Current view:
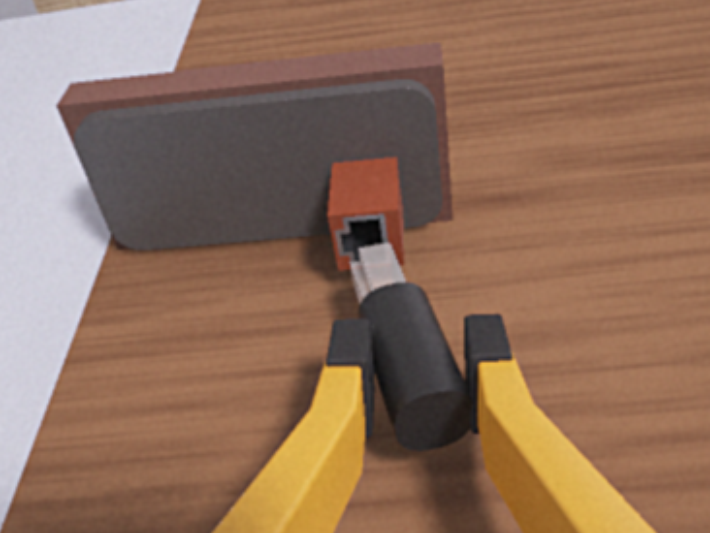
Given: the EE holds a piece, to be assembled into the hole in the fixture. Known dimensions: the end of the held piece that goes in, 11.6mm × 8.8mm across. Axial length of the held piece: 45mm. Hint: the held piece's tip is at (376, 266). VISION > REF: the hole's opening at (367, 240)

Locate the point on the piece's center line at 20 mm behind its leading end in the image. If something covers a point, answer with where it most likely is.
(398, 326)

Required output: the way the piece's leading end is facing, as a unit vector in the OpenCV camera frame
[-0.21, -0.59, 0.78]

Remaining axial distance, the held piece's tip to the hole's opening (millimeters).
7.8 mm

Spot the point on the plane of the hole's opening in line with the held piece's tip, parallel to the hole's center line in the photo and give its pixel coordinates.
(376, 243)

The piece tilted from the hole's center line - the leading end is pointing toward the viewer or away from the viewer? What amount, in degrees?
away, 4°

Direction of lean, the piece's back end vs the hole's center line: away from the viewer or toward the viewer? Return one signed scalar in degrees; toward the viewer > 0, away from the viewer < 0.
4

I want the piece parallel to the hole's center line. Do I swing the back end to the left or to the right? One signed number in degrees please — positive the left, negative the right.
13
